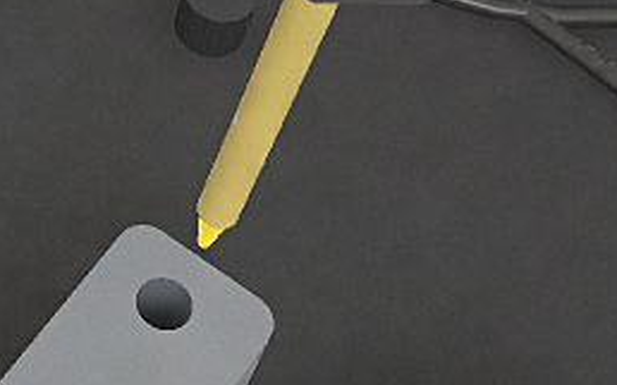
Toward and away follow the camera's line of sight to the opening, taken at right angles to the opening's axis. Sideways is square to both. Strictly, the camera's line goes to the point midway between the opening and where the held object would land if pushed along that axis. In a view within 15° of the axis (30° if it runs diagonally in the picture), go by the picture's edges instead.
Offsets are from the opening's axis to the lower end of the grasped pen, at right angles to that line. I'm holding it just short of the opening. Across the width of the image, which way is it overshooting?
To the right.
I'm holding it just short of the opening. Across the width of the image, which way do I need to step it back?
To the left.
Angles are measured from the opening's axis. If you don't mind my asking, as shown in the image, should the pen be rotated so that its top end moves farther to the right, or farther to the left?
Its top end should move 2.0° farther to the left.
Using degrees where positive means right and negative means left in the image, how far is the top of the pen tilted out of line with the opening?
2.0°
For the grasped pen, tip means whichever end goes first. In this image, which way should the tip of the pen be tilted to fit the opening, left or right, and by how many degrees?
Right, 2.0 degrees
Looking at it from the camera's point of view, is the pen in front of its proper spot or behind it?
behind
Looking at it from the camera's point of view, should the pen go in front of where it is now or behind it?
front
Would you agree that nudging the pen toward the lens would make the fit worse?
No
